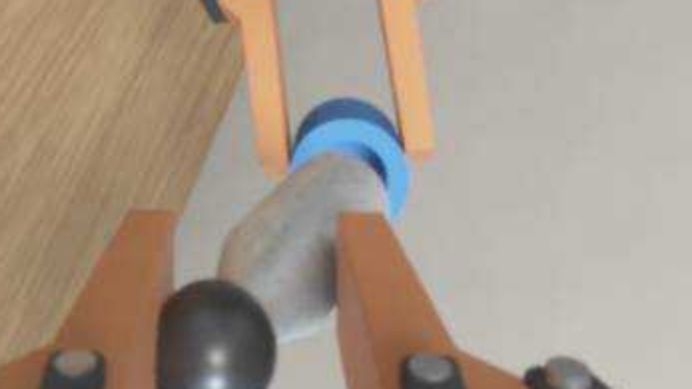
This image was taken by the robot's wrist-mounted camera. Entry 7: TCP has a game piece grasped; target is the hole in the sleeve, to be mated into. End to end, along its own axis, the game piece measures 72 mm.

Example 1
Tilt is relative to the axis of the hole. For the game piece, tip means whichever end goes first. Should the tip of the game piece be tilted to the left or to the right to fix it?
The tip should be tilted to the left.
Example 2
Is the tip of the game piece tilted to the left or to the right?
The tip is tilted to the right.
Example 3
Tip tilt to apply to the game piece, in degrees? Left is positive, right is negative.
+20.0°
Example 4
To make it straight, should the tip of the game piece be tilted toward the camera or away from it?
The tip should be tilted 2.5° away from the camera.
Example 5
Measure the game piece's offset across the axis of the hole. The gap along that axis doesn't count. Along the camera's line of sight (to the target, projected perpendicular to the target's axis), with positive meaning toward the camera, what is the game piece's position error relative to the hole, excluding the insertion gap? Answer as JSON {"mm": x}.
{"mm": 16.4}
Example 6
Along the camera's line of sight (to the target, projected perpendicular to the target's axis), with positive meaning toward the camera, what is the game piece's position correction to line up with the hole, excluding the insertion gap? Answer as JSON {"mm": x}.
{"mm": -16.4}
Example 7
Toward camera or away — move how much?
16.4 mm away from the camera.
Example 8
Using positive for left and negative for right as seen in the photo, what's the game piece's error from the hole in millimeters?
+2.7 mm
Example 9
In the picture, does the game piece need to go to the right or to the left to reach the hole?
It needs to go to the right.
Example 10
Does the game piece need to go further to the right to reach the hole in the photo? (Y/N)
Y
